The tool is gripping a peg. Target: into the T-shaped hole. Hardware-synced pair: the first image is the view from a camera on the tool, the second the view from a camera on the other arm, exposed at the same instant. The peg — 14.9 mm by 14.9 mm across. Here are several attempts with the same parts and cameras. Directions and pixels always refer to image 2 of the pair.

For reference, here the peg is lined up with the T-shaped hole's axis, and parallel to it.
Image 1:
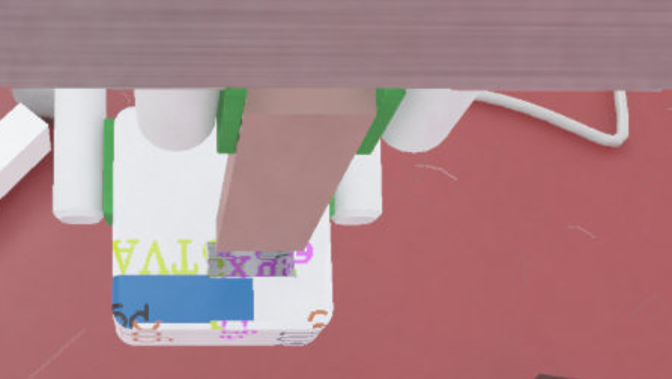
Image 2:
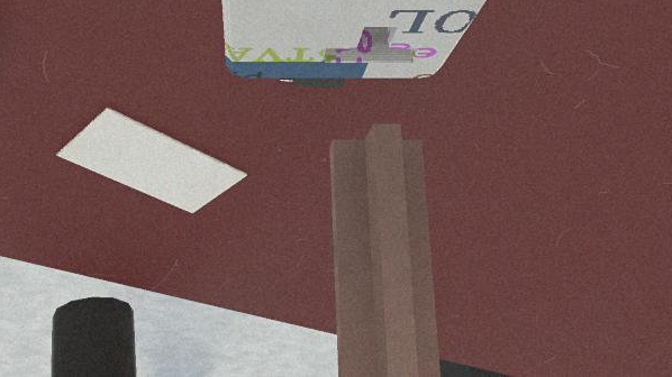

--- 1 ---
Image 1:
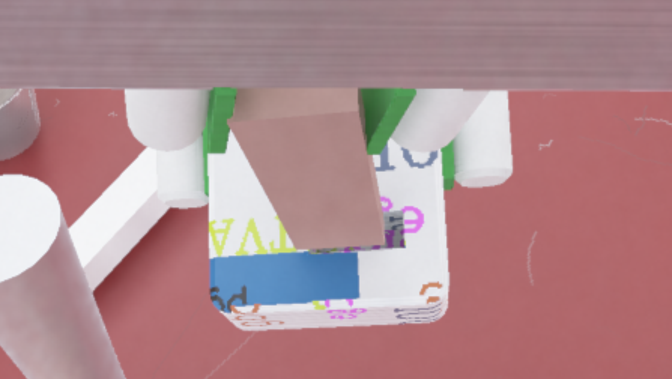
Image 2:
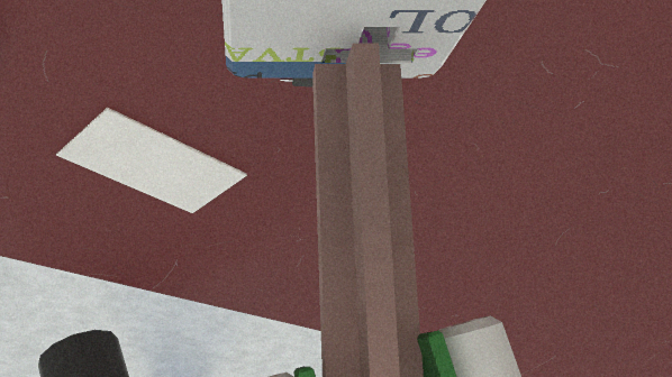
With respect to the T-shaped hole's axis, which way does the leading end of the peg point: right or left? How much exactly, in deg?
0 degrees
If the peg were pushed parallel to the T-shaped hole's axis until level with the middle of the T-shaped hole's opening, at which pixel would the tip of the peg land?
(358, 47)

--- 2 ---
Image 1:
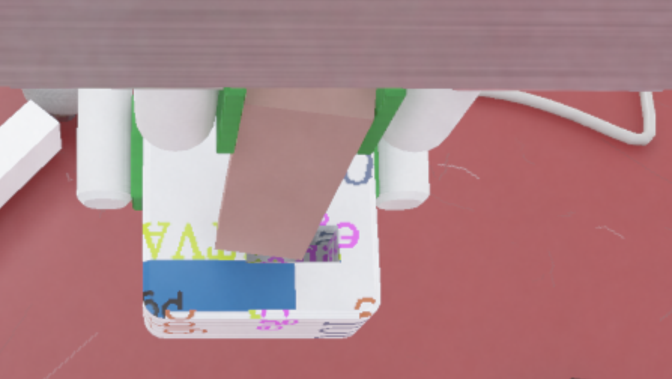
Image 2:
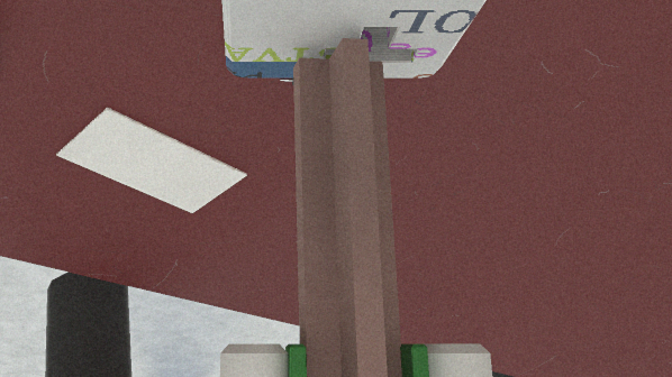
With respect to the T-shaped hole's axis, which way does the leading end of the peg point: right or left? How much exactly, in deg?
0 degrees
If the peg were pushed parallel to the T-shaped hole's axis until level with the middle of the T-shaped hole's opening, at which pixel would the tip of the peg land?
(343, 45)

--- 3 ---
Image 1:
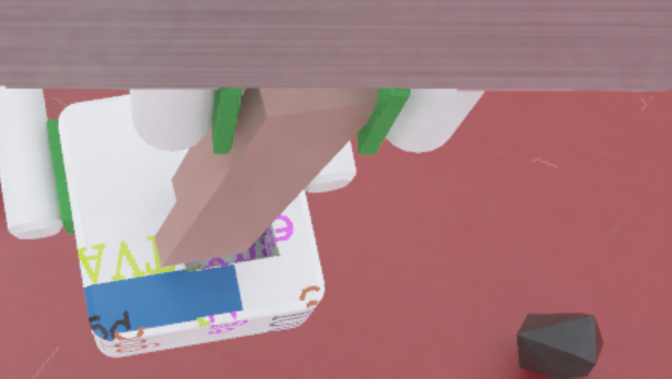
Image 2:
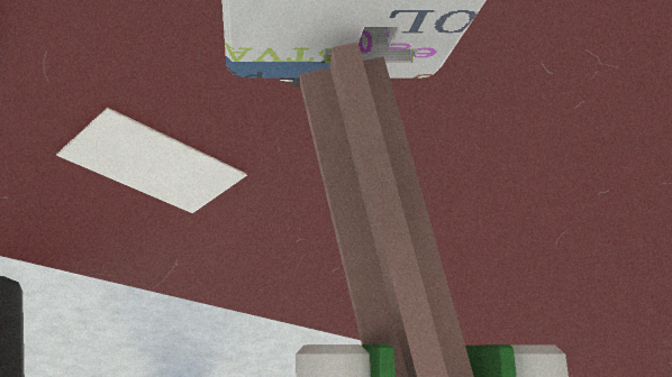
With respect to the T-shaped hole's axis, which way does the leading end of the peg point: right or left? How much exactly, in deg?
Left, 11 degrees
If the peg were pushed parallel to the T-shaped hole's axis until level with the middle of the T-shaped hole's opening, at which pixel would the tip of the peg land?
(341, 45)
